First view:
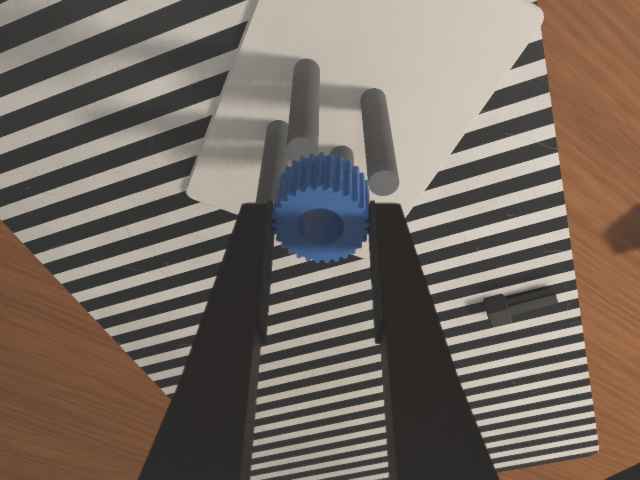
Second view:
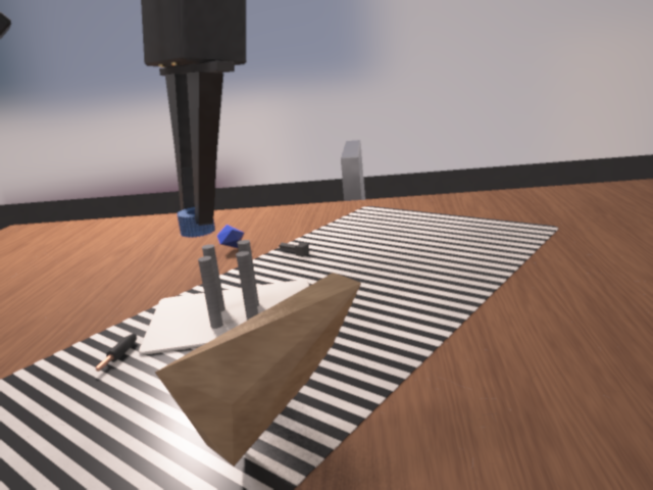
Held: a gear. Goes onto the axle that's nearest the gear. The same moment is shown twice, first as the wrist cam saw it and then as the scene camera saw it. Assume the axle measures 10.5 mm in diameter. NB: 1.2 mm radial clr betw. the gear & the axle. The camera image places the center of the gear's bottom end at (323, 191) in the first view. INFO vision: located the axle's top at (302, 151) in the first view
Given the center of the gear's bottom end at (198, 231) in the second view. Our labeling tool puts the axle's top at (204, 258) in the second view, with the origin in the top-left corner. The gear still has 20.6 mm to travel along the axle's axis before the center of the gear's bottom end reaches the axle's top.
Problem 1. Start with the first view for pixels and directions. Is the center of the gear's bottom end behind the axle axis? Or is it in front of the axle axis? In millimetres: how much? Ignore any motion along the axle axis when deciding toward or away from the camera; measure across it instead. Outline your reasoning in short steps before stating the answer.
The first view: leading end at (323, 191), axle at (302, 151)
The second view: leading end at (198, 231), axle at (204, 258)
Let g be the gap along the axis, d the offset away from the first view's camera, and s the offset to the right in the first view
s ≈ 6.9 mm
In the first view it looks 11.2 mm out along the axis: 0.54 g + 0.84 d - 0.03 s = 11.2
In the second view it looks 21.7 mm out along the axis: 0.95 g + 0.08 d + 0.32 s = 21.7
Solving: g = 20.5 mm, d = 0.4 mm
=> 0.4 mm behind
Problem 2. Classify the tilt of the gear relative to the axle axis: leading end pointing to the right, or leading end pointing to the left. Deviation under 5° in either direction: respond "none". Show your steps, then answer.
Leading end at (323, 191)
10 mm back along its center line: (321, 212)
If it were straight, that would be at (322, 212)
The difference has a component of 1.3 px to the left
At about 3.53 px/mm, that's 1.3 / 3.53 = 0.4 mm
Its rear end leans asin(0.4 / 10) = 2° that way, so its leading end points to the right
=> none
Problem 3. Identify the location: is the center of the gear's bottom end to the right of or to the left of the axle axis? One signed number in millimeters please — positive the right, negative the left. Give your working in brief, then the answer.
Leading end at (323, 191), axle at (302, 151)
Gap along the axis ≈ 20.6 mm
Pushed straight on, it lands at (323, 153)
Its miss has a component of 21.4 px to the right
Scale that way ≈ 3.1 px/mm
Offset = 21.4 / 3.1 = 6.9 mm
=> 6.9
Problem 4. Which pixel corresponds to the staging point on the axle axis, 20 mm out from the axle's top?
(299, 188)
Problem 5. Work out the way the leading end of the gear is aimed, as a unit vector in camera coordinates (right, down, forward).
[0.04, -0.65, 0.76]
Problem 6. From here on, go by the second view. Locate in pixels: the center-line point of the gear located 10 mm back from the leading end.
(196, 219)
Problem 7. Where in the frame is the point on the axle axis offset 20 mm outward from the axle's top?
(200, 234)
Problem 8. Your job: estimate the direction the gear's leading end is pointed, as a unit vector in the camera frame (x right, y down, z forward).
[0.08, 0.93, 0.36]
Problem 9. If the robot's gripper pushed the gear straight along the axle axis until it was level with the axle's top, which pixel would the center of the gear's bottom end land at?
(202, 256)
